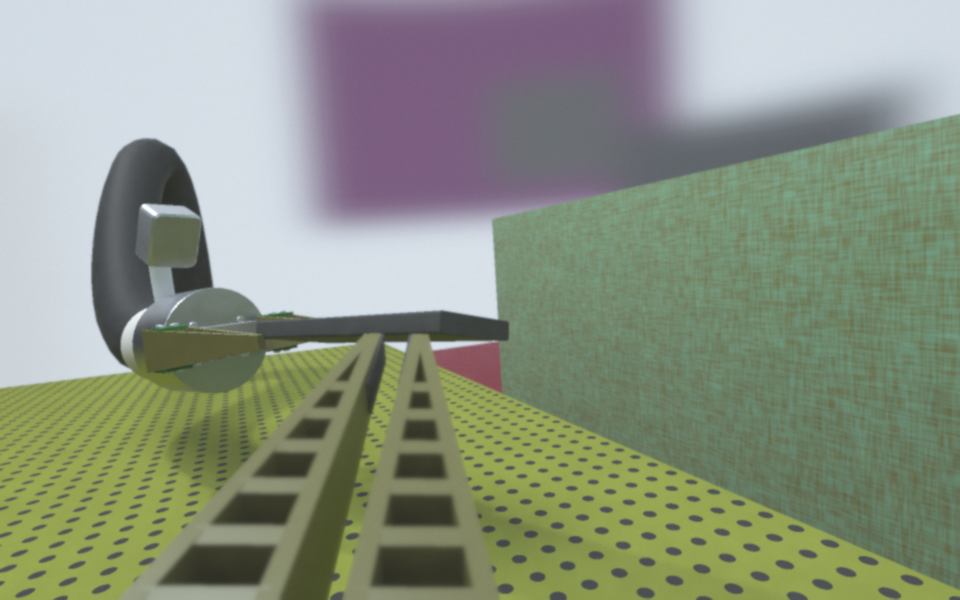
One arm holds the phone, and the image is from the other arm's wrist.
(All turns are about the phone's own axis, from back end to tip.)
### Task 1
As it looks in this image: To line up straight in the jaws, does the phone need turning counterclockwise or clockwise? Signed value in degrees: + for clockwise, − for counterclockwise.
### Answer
-12
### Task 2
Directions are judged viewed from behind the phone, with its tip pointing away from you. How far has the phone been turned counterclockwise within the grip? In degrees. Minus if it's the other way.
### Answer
+12
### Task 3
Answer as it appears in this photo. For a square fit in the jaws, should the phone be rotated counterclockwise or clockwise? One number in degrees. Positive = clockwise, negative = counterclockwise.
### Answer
-12
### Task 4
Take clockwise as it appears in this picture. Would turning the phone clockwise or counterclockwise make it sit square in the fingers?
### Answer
Counterclockwise
